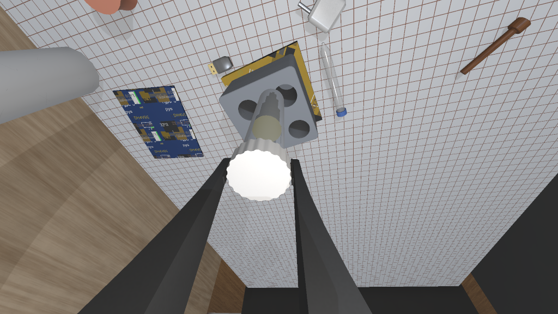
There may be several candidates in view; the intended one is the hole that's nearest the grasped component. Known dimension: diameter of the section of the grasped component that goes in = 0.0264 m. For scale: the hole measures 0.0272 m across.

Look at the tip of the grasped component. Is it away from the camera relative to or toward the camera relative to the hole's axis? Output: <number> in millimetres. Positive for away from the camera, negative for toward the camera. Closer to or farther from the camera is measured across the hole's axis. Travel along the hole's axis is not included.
-0.5
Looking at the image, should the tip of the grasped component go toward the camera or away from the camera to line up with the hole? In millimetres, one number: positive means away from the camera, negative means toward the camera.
0.5
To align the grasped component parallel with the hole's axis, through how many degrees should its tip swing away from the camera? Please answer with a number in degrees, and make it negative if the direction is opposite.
-6.5
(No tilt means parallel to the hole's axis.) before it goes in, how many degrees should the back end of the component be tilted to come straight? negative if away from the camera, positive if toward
-6.5°
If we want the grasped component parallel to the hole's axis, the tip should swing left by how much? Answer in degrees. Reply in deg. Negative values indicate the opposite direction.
-1.1
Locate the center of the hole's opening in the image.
x=285, y=96
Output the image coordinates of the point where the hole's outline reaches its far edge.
x=283, y=107
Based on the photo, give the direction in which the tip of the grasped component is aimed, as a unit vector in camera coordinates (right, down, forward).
[0.04, -0.54, 0.84]
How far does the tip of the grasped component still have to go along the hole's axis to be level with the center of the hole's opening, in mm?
Unclear from this far: roughly 9 to 34 mm. A closer look would settle it.
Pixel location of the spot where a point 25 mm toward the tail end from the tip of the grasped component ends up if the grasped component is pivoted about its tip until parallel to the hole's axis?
x=269, y=111
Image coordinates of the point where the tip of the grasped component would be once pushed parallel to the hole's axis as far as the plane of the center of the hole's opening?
x=273, y=93
